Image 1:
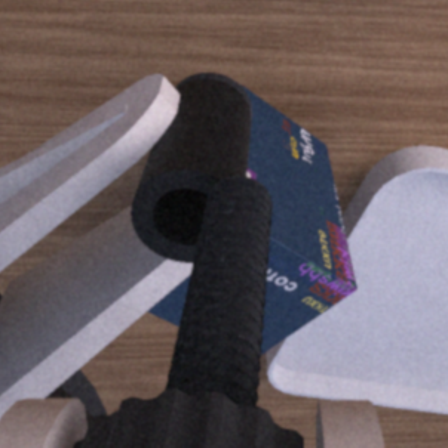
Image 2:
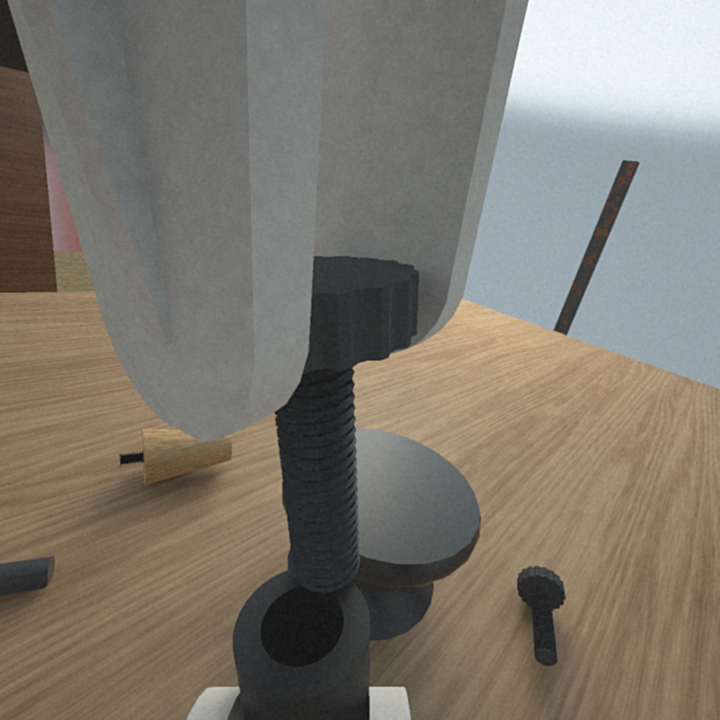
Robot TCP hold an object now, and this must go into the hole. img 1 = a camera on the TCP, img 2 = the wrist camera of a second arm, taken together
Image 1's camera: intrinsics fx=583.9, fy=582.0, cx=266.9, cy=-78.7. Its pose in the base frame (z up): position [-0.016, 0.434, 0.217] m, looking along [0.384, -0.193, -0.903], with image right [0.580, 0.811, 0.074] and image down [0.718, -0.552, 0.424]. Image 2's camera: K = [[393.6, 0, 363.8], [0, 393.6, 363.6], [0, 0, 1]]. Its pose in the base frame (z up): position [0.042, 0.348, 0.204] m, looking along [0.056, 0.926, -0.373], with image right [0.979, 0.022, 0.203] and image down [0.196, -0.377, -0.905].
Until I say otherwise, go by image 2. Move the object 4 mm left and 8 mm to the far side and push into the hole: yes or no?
No. That move goes the wrong way. Shift the object 4 mm left and 8 mm to the near side. Then guide it straight in.
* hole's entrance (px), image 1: [186, 217]
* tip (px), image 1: [240, 201]
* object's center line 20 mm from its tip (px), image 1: [222, 323]
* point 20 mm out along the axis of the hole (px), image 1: [159, 341]
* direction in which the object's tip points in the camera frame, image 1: [0.06, -0.26, 0.96]
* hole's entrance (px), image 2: [302, 622]
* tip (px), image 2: [326, 564]
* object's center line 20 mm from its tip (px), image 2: [318, 451]
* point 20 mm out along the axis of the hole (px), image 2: [292, 494]
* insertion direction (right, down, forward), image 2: [0.00, 0.93, 0.36]
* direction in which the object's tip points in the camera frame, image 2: [0.02, 0.92, 0.39]
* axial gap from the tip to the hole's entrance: 0 mm
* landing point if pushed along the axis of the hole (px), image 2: [326, 565]
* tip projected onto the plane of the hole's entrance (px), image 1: [240, 199]
